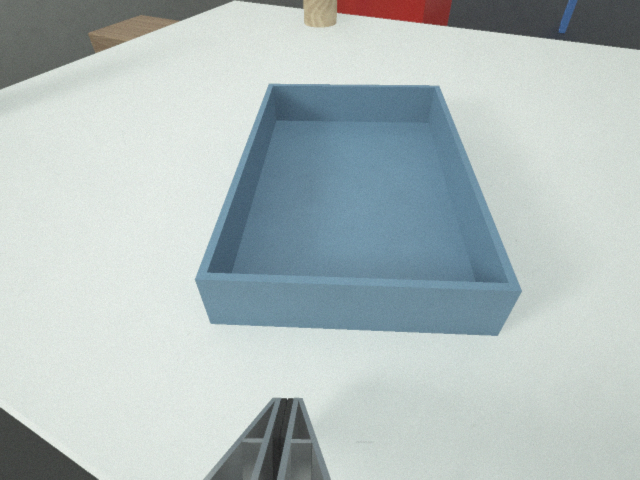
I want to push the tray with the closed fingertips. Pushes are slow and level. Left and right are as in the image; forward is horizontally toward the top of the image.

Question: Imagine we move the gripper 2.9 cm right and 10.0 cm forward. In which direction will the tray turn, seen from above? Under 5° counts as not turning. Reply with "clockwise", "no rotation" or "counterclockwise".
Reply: no rotation

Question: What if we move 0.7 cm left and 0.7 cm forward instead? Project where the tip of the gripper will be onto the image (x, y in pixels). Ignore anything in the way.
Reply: [269, 402]
